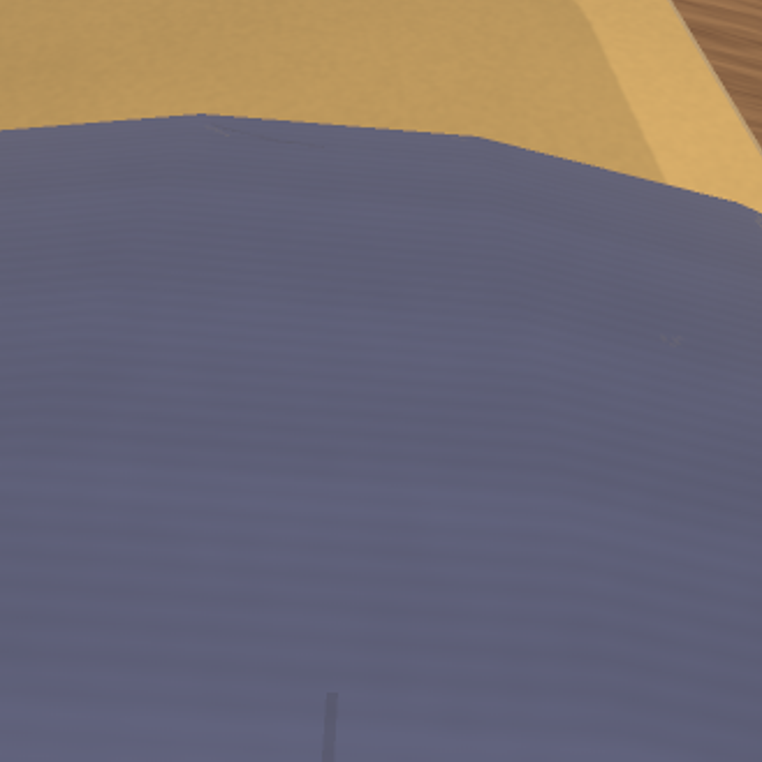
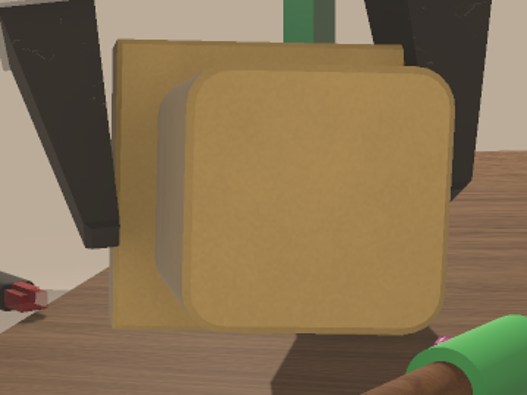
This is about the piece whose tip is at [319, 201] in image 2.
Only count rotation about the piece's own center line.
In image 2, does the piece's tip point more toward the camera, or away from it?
toward
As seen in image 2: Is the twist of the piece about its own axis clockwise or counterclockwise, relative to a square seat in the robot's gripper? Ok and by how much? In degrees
clockwise, 7.0°
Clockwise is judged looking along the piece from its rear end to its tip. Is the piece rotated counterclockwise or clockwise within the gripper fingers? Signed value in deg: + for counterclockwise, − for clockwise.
7.0
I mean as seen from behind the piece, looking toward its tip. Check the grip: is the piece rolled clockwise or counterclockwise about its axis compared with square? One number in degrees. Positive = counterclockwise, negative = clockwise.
7.0
